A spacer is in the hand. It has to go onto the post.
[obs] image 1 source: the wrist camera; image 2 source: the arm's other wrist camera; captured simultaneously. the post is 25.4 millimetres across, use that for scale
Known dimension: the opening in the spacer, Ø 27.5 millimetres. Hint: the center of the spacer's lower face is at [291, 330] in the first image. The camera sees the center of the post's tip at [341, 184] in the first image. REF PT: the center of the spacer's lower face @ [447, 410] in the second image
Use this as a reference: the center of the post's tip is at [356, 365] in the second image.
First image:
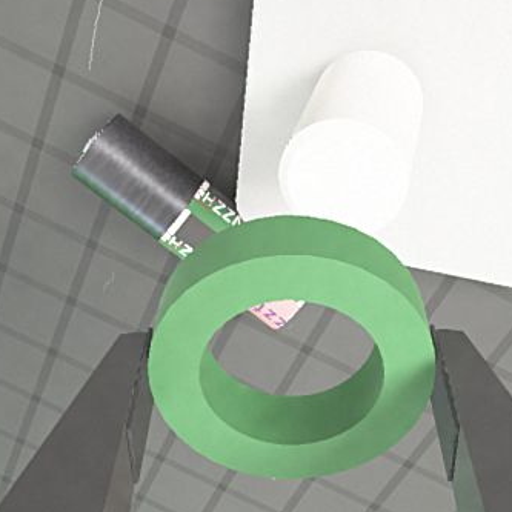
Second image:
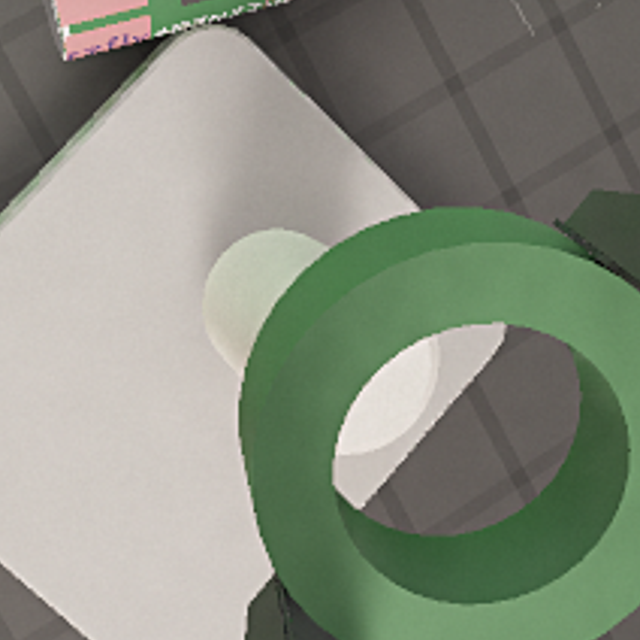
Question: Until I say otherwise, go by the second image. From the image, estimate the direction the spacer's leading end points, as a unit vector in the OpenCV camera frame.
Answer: [-0.06, -0.17, 0.98]
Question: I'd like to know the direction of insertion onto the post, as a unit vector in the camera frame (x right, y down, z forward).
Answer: [-0.18, -0.01, 0.98]
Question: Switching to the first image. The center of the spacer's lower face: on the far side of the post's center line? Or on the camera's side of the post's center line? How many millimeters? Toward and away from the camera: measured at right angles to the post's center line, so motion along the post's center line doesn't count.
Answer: Far side, 6.7 mm
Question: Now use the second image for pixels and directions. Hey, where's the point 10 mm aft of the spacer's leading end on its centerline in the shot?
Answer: [477, 458]
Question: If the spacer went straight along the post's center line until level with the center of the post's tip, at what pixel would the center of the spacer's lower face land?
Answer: [328, 326]
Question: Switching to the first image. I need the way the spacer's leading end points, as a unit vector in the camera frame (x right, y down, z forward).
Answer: [0.01, -0.54, 0.84]
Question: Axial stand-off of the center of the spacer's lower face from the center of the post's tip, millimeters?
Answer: 39.7 mm
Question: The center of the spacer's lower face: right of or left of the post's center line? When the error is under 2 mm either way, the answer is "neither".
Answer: neither
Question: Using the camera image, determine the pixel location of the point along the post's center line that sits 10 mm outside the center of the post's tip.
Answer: [333, 208]
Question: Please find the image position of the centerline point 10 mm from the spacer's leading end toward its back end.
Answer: [291, 370]
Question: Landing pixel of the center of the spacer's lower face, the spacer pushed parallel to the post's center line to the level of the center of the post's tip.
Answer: [330, 213]
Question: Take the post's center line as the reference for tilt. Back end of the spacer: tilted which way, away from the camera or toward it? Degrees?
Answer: Toward the camera, 3°
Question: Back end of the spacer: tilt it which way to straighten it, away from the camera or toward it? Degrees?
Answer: Away from the camera, 3°
